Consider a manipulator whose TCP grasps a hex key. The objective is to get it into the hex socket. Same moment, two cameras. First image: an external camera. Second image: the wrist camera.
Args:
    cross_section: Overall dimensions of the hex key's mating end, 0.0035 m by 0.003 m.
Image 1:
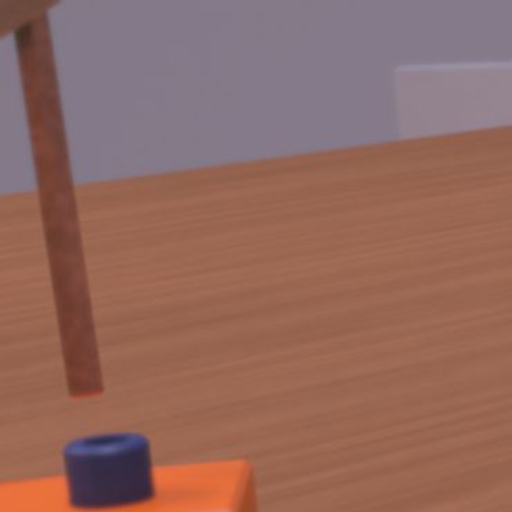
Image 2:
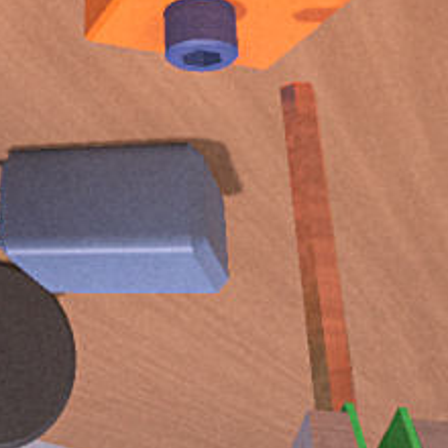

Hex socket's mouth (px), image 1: [105, 440]
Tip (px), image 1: [86, 394]
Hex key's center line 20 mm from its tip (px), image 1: [52, 167]
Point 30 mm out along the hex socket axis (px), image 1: [60, 82]
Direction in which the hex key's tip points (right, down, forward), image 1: [0.09, 0.97, 0.23]
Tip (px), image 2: [297, 87]
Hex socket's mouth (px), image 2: [201, 58]
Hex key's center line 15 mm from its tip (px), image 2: [316, 243]
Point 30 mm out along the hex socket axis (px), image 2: [220, 389]
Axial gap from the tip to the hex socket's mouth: 2.6 mm
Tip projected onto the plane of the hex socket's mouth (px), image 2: [294, 62]
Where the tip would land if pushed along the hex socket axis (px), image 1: [90, 424]

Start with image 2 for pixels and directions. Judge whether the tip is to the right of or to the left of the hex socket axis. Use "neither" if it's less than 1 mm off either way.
Right

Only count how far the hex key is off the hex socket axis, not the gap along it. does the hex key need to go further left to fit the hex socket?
yes

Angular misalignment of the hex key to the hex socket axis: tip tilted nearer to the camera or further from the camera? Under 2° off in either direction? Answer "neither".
neither

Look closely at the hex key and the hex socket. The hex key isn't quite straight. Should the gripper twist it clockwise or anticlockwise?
clockwise

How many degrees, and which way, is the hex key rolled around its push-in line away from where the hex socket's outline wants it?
9° counterclockwise.
